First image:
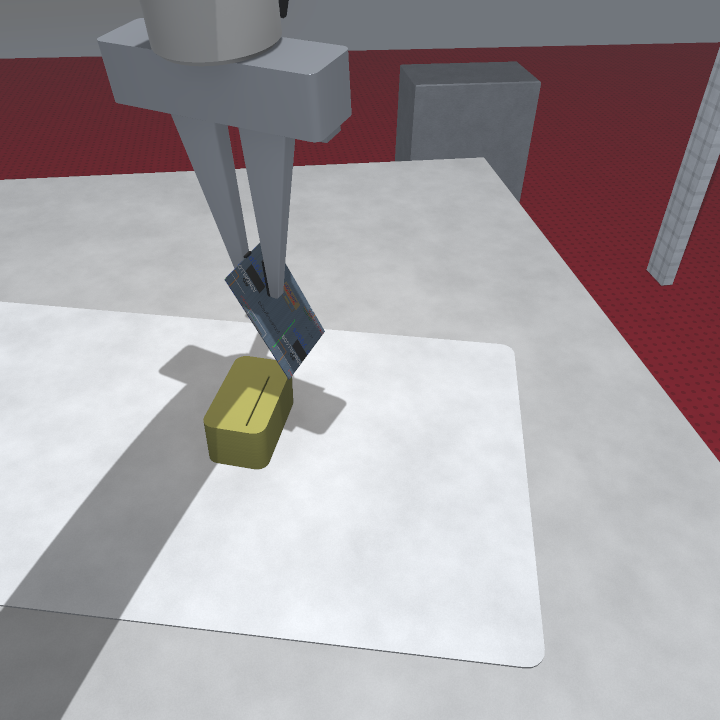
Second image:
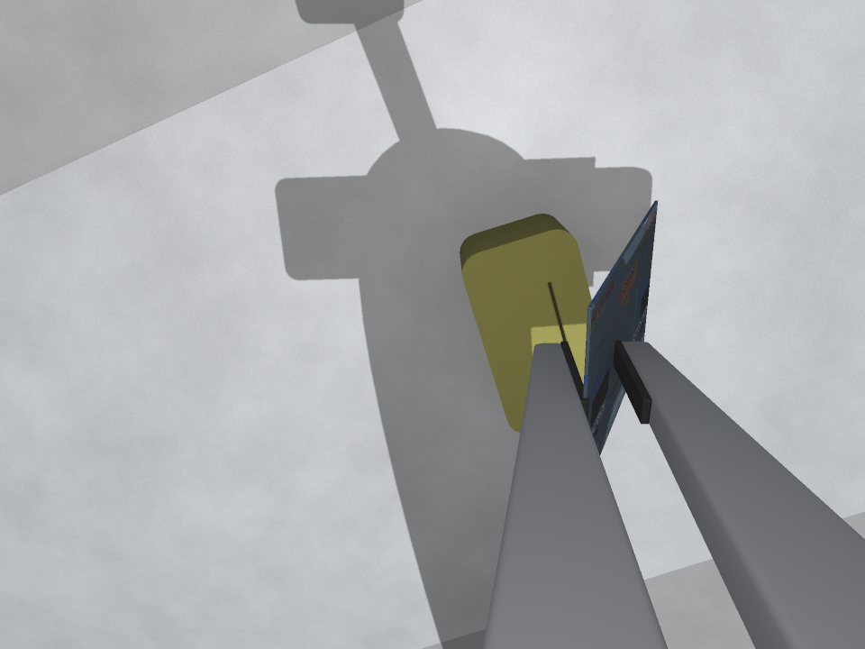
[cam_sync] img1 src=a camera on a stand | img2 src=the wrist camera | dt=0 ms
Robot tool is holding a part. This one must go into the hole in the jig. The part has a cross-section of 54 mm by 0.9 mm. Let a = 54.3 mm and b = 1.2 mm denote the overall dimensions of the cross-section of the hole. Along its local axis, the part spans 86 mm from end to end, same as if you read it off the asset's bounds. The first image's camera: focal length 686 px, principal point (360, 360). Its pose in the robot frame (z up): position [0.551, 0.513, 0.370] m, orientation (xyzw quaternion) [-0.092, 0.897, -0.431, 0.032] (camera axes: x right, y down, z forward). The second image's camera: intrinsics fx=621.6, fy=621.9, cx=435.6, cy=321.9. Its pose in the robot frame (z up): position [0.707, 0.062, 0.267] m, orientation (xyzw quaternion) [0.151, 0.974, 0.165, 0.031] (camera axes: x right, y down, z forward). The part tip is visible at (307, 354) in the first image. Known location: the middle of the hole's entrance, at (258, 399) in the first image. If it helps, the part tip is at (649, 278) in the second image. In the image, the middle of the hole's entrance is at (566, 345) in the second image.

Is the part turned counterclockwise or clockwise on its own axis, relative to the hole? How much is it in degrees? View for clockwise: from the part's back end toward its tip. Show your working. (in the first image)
Across its tip, its midline runs from (290, 378) to (323, 332)
Matched to the hole, that would run from (298, 377) to (316, 334)
So it's rolled about 16° clockwise
=> 16 deg clockwise
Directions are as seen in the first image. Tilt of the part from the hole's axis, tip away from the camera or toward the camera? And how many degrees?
9 deg toward
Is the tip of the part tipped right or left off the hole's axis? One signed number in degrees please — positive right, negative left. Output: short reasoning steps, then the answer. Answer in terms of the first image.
Tip at (307, 354)
50 mm back along its center line: (273, 299)
If it were straight, that would be at (305, 297)
The difference has a component of 31.8 px left
At about 1.47 px/mm, that's 31.8 / 1.47 = 21.6 mm
Its back end leans asin(21.6 / 50) = 26° that way, so its tip points right
=> +26
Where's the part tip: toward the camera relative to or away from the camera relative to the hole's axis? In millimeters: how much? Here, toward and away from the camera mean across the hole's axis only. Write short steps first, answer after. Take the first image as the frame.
The first image: tip at (307, 354), hole at (258, 399)
The second image: tip at (649, 278), hole at (566, 345)
Let g be the gap along the axis, d the offset away from the first image's camera, and s the offset to the right in the first image
s ≈ 37.4 mm
In the first image it looks 28.6 mm out along the axis: 0.75 g + 0.66 d - 0.03 s = 28.6
In the second image it looks -8.2 mm out along the axis: 0.41 g - 0.91 d - 0.12 s = -8.2
Solving: g = 25.8 mm, d = 15.7 mm
=> 15.7 mm away
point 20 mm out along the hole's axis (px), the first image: (256, 378)
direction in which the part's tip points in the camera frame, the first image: [0.43, 0.76, 0.49]
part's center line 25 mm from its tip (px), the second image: (634, 307)
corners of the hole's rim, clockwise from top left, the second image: (548, 286), (551, 285), (582, 401), (579, 402)
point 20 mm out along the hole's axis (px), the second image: (576, 365)
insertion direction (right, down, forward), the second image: [0.01, -0.33, 0.94]
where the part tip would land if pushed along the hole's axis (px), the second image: (627, 260)
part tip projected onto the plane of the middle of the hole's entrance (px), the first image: (308, 382)
